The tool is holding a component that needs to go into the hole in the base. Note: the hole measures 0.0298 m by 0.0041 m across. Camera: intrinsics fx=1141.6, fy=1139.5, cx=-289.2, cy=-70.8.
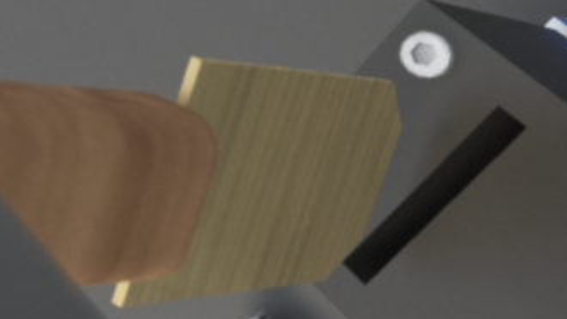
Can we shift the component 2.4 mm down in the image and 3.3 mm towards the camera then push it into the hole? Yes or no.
No. Twist the component 22 degrees clockwise, as seen from its tail end. Then make that move, and slide it straight in.
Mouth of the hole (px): (429, 198)
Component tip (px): (380, 180)
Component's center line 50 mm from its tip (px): (181, 183)
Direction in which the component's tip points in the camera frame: [0.78, 0.13, 0.62]
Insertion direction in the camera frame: [0.78, 0.13, 0.62]
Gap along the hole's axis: 6.4 mm
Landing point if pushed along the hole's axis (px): (400, 180)
